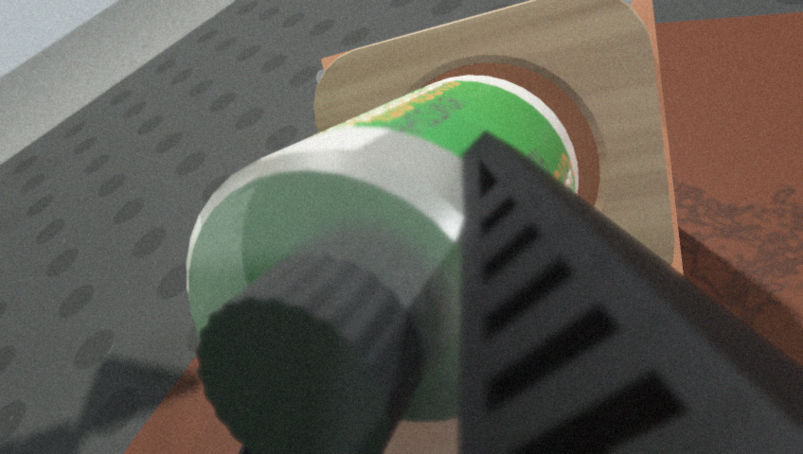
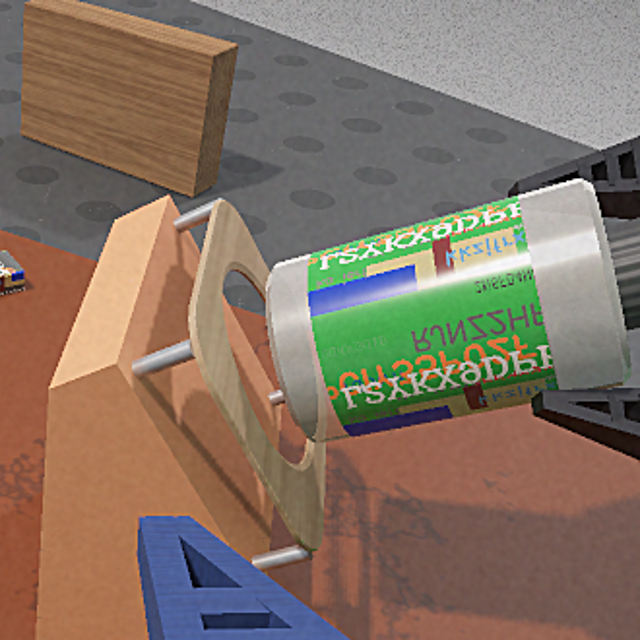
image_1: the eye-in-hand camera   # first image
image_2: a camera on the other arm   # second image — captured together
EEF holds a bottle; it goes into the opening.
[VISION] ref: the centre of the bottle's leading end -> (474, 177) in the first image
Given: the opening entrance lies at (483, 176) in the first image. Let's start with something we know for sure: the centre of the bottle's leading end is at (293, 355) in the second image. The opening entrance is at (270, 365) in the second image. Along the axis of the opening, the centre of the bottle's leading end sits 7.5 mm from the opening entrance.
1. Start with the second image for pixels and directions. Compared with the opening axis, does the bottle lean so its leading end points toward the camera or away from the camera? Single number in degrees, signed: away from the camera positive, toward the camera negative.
-1.2
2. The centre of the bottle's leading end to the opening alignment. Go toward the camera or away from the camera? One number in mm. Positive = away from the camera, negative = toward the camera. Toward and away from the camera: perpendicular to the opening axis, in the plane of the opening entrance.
1
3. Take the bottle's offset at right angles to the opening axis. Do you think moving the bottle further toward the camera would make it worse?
Yes
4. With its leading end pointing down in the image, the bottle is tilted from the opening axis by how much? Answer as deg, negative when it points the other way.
-6.3
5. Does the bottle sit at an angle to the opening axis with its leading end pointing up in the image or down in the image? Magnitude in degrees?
6.3 degrees up
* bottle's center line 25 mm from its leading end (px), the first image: (447, 208)
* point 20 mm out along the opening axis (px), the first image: (466, 190)
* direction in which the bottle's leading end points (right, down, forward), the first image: [0.36, -0.36, 0.86]
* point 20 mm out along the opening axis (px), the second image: (336, 342)
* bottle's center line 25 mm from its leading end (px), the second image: (382, 334)
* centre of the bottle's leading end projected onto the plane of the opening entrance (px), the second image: (268, 363)
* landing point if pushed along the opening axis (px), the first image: (480, 172)
